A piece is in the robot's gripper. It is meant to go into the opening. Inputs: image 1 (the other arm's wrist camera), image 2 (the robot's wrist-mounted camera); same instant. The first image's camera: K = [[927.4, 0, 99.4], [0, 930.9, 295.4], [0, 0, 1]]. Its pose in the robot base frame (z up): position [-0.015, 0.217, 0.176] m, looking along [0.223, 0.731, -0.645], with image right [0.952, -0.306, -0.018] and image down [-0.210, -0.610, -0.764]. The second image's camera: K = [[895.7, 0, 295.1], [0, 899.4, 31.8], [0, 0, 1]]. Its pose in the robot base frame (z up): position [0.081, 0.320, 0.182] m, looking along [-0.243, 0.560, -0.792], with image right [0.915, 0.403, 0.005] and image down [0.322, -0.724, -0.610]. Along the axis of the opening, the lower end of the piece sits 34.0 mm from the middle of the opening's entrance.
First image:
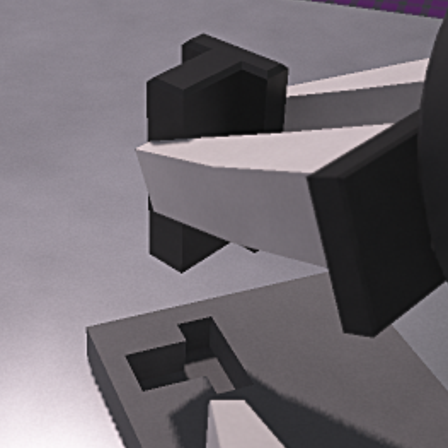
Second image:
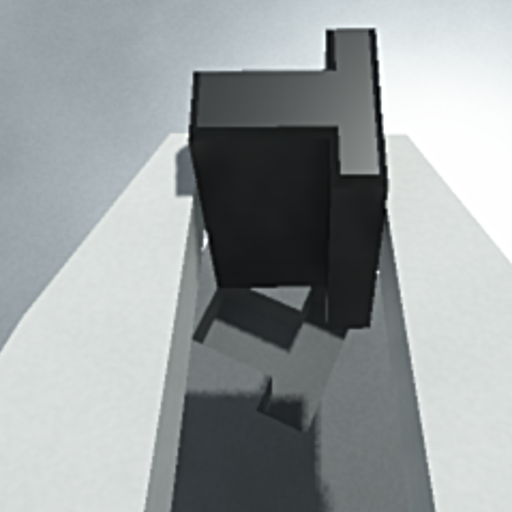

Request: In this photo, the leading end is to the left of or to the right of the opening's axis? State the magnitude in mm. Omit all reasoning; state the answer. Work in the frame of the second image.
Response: Right, 4 mm
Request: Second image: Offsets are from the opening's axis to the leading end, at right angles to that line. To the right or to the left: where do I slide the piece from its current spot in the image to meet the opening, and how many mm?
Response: To the left, 4 mm
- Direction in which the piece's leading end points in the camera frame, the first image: [0.05, 0.77, 0.64]
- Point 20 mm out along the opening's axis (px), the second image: (267, 295)
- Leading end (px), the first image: (201, 245)
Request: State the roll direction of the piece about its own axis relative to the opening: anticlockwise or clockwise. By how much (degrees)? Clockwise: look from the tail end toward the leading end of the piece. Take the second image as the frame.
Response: Anticlockwise, 24 degrees
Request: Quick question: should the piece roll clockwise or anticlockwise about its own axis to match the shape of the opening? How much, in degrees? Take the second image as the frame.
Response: Clockwise, 24 degrees
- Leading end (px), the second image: (292, 259)
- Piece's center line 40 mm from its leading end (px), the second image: (286, 120)
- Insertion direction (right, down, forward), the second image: [0.00, 0.61, 0.79]
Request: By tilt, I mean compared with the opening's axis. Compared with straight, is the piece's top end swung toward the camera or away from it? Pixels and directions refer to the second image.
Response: The top end is swung away from the camera.
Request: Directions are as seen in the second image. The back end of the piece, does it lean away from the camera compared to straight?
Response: Yes
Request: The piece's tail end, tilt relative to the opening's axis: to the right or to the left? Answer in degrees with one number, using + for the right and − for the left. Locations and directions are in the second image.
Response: -1
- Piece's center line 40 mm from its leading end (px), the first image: (205, 87)
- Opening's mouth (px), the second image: (269, 335)
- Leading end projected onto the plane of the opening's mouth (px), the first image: (194, 352)
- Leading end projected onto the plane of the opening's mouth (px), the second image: (292, 333)
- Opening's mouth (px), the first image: (183, 360)
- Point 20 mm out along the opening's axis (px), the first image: (186, 300)
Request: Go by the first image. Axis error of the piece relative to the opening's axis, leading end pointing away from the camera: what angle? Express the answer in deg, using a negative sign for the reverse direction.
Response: 0
